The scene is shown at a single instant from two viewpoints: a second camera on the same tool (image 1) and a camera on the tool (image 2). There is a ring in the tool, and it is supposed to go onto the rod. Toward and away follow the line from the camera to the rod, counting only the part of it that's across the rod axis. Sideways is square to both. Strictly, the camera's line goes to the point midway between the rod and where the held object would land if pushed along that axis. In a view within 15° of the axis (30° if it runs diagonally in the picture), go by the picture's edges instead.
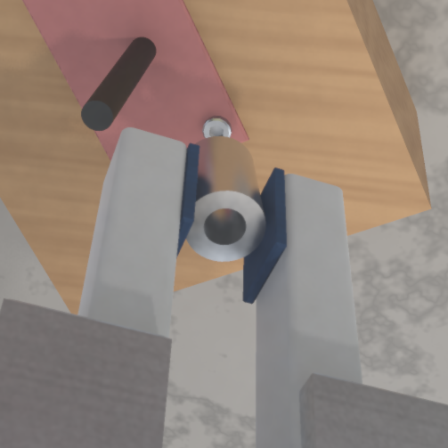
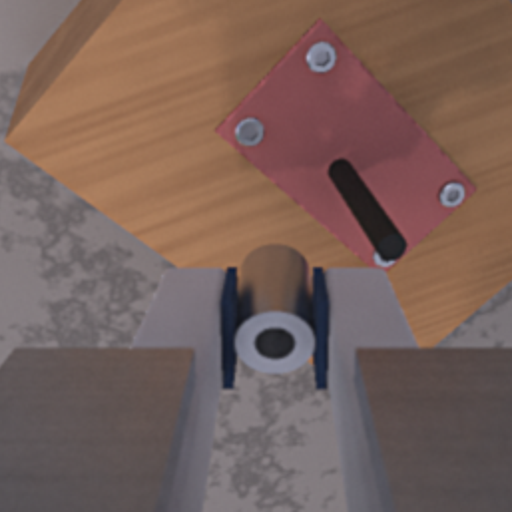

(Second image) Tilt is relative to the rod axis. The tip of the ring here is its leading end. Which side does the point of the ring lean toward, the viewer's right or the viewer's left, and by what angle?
The viewer's right, 11°
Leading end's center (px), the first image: (217, 168)
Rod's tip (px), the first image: (97, 115)
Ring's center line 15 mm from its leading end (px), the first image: (222, 208)
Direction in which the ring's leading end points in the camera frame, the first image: [-0.05, -0.46, 0.89]
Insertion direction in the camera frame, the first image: [0.15, -0.44, 0.88]
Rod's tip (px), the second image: (392, 248)
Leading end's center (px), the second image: (274, 272)
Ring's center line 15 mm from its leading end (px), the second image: (274, 321)
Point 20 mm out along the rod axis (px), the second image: (428, 302)
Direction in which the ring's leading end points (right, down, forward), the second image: [0.00, -0.59, 0.81]
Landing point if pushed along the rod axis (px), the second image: (271, 262)
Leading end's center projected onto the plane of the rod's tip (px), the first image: (220, 159)
